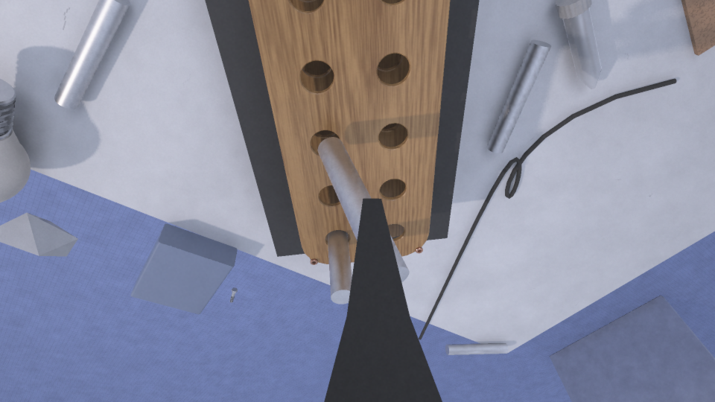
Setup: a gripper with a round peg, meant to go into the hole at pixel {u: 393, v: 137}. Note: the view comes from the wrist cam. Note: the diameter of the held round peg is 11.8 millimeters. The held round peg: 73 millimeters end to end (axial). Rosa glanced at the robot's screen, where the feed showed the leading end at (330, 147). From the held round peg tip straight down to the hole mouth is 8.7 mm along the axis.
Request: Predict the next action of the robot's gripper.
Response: Swing the round peg's rear end 12° left and 8° toward the camera, pivoting on its leading end. Move the round peg 29.5 mm right and 6.8 mm away from the camera. Then slide it straight in.
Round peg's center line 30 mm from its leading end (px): (351, 192)
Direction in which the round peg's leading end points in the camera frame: [-0.32, -0.69, 0.65]
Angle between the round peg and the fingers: 21°
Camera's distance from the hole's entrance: 19.0 cm
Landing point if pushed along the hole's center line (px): (329, 137)
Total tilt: 15°
